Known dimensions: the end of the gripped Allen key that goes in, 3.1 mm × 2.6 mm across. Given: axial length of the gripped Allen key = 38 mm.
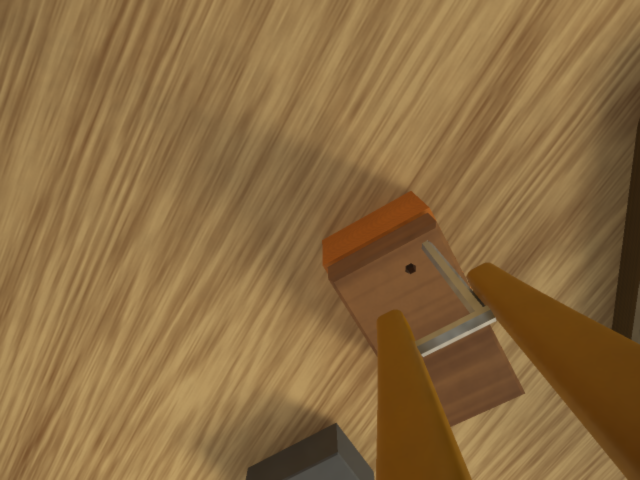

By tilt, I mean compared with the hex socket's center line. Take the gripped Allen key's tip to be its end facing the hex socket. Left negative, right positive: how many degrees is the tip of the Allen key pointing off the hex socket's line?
-2°

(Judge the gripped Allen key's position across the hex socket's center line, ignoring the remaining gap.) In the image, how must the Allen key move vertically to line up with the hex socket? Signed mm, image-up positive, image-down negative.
-8.3 mm

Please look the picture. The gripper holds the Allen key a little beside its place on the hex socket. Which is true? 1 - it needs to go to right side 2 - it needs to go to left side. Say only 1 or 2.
2
